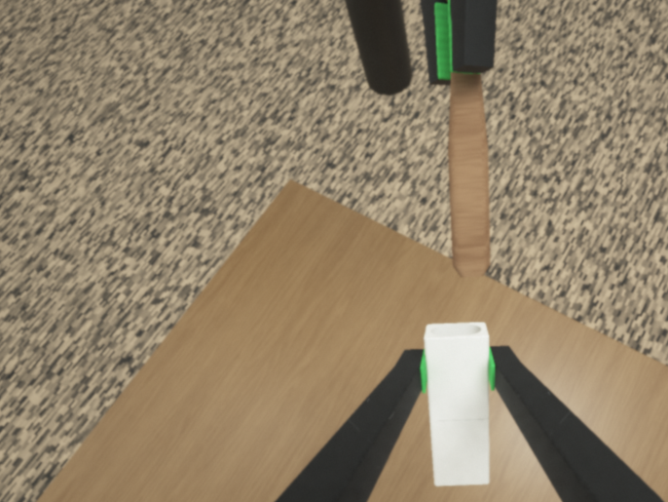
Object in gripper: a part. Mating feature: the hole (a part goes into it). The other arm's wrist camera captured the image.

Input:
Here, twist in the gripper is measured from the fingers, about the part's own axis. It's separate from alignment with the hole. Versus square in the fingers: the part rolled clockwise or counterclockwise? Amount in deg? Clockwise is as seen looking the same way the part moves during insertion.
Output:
30° clockwise
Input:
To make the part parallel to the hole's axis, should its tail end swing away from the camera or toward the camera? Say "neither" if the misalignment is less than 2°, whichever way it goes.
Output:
toward
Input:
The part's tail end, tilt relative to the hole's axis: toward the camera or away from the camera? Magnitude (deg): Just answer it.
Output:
8° away
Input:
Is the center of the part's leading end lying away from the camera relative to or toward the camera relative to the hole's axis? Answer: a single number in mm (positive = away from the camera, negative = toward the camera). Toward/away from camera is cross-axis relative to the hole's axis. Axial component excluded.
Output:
-4.0
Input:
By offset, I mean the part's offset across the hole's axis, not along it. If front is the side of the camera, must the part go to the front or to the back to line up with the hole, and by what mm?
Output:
To the back, 4.0 mm.
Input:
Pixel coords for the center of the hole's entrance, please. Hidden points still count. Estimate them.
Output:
(456, 329)
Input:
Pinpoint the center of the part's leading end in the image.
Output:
(471, 276)
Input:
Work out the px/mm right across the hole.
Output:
2.5
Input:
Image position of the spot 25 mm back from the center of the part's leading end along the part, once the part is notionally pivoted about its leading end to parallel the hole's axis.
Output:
(470, 203)
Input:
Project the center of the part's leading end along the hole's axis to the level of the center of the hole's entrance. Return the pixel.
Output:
(472, 332)
